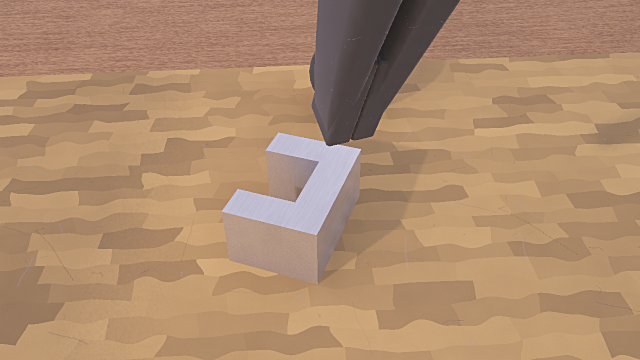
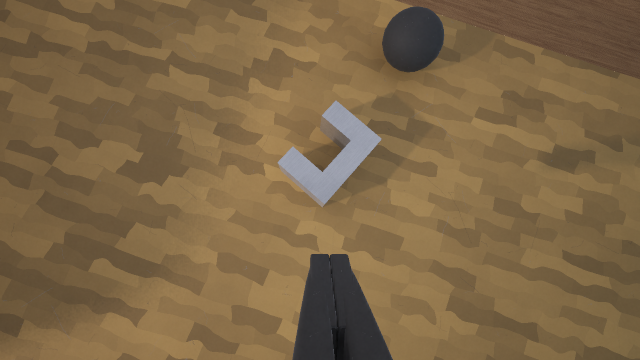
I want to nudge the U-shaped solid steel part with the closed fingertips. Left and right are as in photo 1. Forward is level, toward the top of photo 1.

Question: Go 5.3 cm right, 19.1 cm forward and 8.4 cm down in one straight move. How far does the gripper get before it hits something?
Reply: All the way
